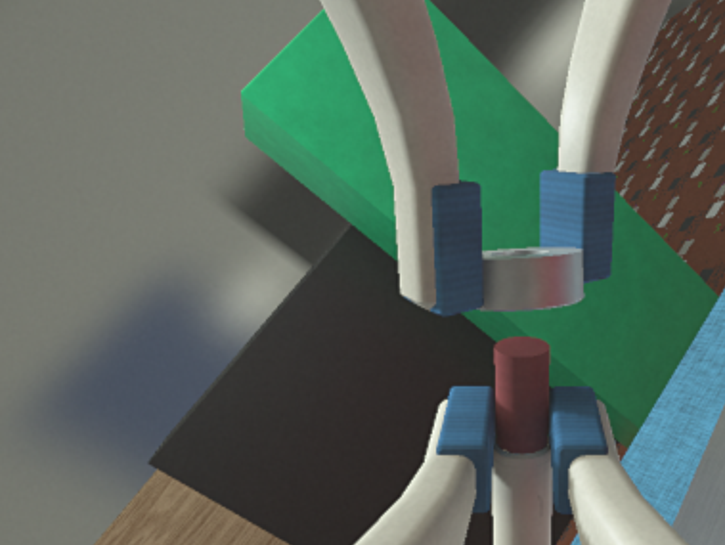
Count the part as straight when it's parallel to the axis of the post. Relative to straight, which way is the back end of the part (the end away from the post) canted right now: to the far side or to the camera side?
Far side
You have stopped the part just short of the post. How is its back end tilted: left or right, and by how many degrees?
Left, 3°
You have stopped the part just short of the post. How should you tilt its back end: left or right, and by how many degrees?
Right, 3°
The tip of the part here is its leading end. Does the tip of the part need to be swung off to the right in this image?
No.
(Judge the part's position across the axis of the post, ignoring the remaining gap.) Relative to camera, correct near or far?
Near
